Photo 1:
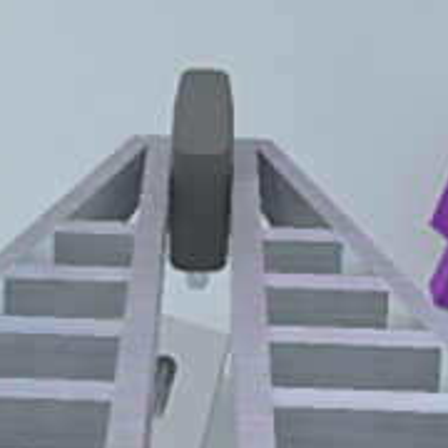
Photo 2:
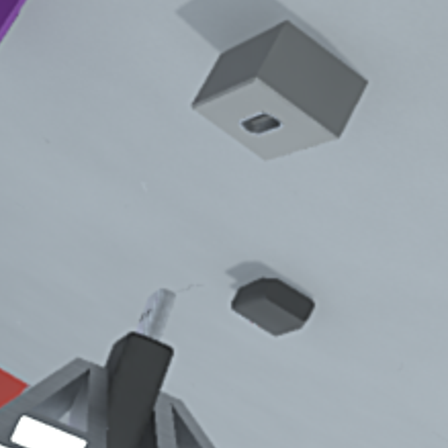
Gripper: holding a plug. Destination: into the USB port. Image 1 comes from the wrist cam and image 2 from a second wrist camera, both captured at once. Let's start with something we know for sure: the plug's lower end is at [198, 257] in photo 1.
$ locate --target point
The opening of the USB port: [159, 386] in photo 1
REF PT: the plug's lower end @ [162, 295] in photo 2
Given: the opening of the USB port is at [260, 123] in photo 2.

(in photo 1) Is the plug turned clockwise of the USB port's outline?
No.
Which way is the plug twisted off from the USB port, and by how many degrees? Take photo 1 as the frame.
Counterclockwise, 12°
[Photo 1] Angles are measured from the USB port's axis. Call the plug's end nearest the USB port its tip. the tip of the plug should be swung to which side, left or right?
left
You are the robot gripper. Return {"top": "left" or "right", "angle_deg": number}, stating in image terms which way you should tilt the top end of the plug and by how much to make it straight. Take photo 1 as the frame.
{"top": "right", "angle_deg": 7}
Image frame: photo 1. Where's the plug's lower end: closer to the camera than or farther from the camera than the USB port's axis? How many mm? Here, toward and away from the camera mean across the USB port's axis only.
0.7 mm farther
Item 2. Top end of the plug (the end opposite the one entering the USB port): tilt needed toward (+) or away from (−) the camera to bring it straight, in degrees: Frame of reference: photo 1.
-2°
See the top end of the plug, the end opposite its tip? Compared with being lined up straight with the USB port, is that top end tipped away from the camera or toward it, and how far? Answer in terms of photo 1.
Toward the camera, 2 degrees.
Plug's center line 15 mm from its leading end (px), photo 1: [201, 177]
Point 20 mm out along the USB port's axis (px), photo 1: [184, 298]
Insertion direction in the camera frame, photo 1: [-0.17, 0.72, 0.67]
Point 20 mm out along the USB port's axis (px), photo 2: [193, 247]
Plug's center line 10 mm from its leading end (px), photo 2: [135, 367]
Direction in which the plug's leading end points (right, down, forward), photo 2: [0.35, -0.88, 0.33]
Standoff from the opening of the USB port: 27.5 mm
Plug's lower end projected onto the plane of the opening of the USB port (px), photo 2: [256, 123]
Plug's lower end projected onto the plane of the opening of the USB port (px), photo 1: [162, 382]
